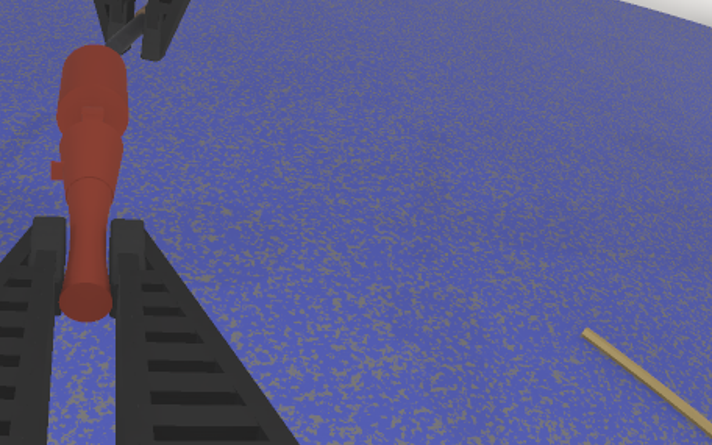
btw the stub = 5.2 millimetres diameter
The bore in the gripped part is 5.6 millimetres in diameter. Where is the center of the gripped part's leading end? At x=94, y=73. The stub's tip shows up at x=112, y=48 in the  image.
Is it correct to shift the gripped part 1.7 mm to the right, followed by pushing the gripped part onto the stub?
No. That move goes the wrong way. Swing the gripped part's back end 21 degrees to the left, pivoting on its leading end. Move the gripped part 1.7 mm to the left. Then guide it straight on.
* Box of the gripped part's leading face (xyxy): [62, 43, 126, 101]
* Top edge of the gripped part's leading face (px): x=93, y=43
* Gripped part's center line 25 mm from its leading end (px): x=92, y=119
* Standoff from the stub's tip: 17.5 mm
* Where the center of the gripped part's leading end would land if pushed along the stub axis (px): x=118, y=50
